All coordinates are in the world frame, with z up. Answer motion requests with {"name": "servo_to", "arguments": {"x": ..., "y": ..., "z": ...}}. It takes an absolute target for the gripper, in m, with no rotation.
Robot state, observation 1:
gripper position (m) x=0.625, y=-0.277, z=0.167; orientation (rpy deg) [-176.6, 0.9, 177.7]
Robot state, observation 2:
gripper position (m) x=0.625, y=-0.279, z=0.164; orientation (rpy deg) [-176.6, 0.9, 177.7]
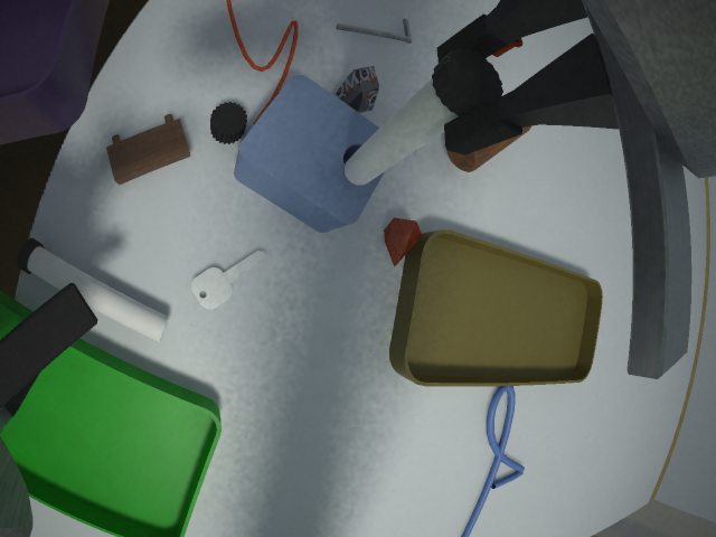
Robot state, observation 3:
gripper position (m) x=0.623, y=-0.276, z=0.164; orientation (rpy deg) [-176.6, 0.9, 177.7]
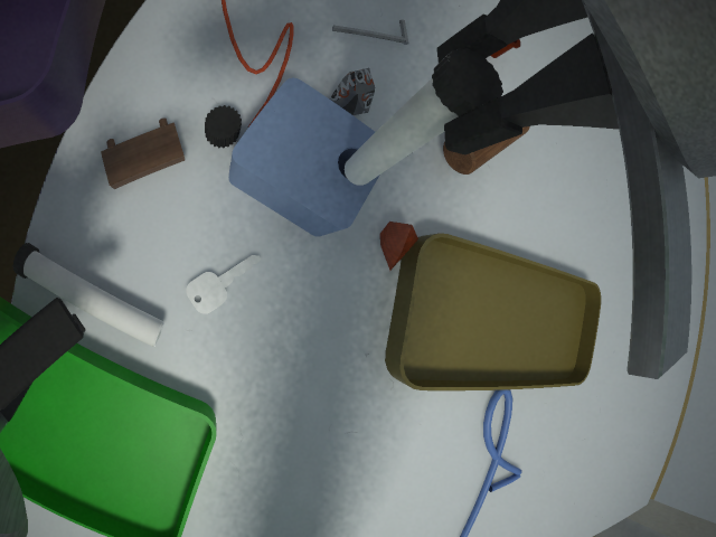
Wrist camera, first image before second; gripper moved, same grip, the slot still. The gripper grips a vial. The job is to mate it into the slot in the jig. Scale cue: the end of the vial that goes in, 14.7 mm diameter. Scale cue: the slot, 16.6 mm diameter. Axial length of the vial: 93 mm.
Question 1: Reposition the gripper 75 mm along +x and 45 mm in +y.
{"name": "servo_to", "arguments": {"x": 0.698, "y": -0.231, "z": 0.164}}
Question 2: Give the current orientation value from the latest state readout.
[-176.6, 0.9, 177.7]
